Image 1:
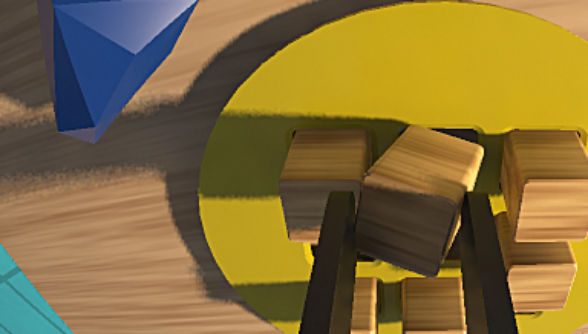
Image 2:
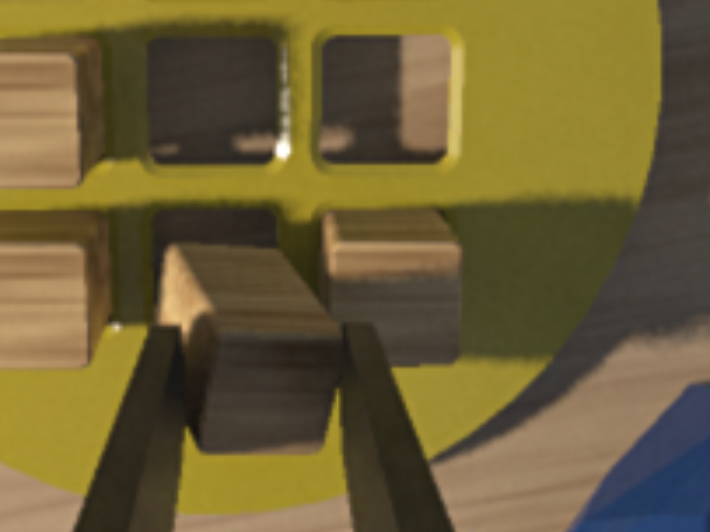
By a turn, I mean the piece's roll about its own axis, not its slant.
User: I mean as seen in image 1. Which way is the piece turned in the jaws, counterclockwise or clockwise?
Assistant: Clockwise
